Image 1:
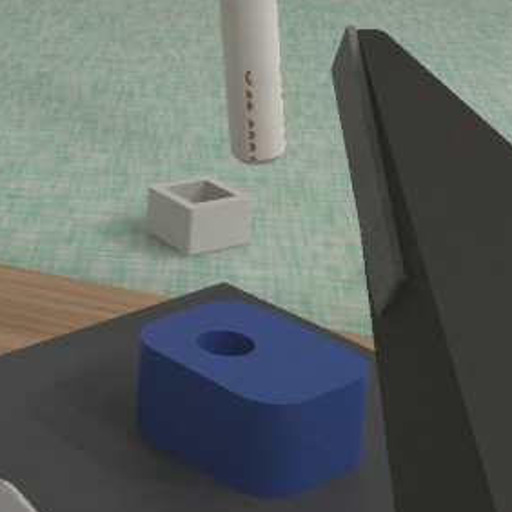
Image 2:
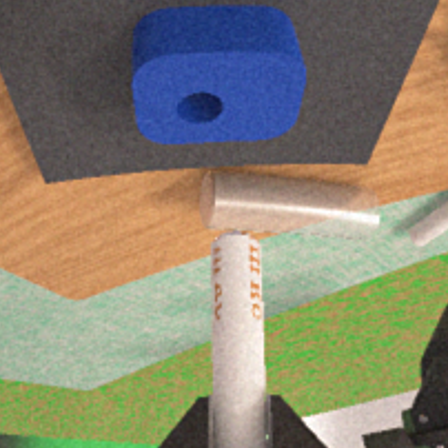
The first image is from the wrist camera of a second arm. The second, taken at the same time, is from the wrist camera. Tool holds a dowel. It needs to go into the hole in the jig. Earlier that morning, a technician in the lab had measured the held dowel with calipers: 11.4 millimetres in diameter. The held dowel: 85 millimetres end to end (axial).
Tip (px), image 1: (258, 158)
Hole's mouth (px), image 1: (225, 343)
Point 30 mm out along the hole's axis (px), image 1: (234, 213)
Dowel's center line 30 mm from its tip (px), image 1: (248, 18)
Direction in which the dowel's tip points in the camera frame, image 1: [0.12, 0.96, 0.26]
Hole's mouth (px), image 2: (200, 108)
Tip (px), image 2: (235, 238)
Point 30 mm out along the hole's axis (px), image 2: (208, 194)
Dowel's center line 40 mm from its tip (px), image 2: (239, 410)
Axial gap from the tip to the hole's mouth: 43.5 mm
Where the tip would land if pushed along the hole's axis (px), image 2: (218, 105)
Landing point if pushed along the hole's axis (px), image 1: (245, 350)
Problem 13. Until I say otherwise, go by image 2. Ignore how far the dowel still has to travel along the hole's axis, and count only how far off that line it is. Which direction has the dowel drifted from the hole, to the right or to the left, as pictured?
It has drifted to the right.
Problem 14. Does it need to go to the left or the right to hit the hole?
left
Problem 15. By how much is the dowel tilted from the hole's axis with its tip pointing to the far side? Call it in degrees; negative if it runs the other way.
-6.0
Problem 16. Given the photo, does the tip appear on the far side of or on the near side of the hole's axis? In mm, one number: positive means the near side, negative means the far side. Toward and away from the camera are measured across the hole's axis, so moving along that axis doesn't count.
0.4
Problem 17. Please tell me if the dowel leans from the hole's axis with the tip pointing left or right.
Right
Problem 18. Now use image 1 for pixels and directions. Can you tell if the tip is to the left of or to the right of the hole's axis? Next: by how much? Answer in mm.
Right, 4.3 mm
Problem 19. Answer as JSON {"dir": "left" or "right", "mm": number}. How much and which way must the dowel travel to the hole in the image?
{"dir": "left", "mm": 4.3}
